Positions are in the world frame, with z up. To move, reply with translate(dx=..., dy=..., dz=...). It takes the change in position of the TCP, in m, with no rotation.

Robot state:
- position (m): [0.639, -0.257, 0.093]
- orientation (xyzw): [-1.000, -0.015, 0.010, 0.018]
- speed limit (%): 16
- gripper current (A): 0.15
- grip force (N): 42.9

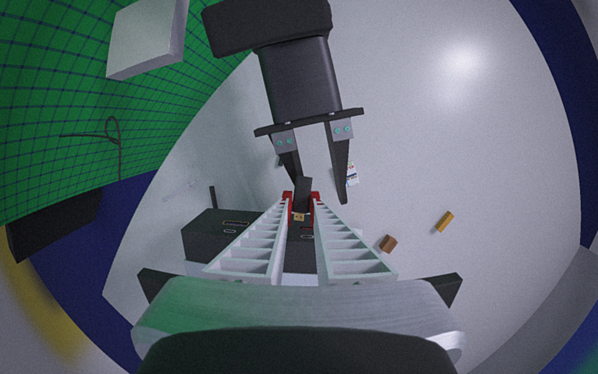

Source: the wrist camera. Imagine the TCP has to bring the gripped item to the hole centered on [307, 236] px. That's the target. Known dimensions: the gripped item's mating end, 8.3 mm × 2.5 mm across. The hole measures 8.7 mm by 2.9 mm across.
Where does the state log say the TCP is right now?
[0.639, -0.257, 0.093]
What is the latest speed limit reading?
16%
